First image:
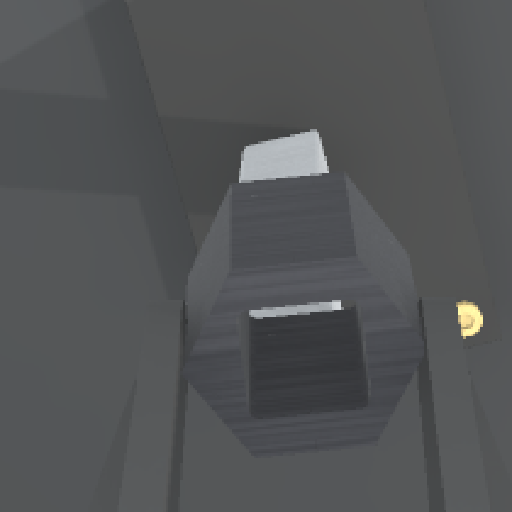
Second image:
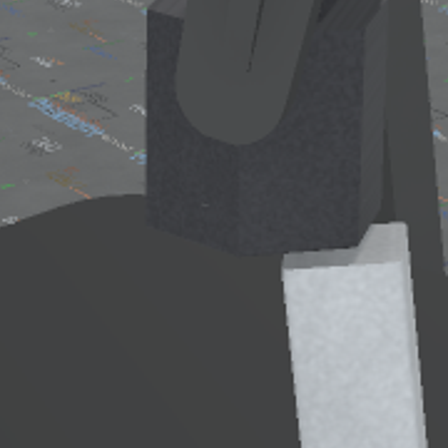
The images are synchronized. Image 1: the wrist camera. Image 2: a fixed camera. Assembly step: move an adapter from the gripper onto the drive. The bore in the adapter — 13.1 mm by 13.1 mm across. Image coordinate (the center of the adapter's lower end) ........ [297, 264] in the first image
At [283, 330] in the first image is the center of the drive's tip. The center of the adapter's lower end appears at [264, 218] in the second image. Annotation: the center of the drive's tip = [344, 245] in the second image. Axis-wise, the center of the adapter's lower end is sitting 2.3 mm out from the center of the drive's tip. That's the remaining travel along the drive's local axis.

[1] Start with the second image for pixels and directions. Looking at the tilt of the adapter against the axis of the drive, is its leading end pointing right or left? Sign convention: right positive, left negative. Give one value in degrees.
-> -7
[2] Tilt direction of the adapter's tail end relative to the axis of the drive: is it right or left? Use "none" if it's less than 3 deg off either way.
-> Right
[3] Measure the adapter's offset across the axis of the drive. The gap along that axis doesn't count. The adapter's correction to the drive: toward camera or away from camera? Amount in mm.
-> Toward camera, 4.7 mm.
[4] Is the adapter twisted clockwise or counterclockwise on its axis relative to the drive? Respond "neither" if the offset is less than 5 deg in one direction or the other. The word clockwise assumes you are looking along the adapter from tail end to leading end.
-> Clockwise
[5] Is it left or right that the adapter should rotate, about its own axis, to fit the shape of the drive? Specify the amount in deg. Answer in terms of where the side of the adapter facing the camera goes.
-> Right, 8 deg
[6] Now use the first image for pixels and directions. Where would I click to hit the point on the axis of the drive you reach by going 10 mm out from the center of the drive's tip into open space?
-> [282, 361]
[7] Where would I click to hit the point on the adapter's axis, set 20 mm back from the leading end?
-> [303, 343]
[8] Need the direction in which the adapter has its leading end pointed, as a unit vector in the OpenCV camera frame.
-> [-0.03, -0.42, 0.91]
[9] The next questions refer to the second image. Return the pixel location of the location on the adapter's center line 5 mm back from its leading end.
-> [265, 174]
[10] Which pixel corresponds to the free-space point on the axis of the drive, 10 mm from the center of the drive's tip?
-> [335, 155]
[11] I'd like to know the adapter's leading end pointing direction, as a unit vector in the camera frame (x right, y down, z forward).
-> [-0.06, 0.92, 0.38]
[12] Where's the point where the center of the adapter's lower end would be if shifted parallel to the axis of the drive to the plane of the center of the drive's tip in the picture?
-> [267, 239]
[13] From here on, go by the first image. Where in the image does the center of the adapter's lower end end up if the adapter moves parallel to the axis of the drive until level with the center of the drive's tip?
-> [297, 258]
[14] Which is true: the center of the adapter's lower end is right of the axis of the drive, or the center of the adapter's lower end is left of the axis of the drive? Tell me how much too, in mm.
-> Right, 1.5 mm
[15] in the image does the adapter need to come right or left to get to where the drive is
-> left
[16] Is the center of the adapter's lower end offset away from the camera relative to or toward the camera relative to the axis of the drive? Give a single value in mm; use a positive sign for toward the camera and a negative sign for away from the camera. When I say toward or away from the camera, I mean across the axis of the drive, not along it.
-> 9.3
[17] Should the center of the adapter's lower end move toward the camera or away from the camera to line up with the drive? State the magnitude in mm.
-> Away, 9.3 mm
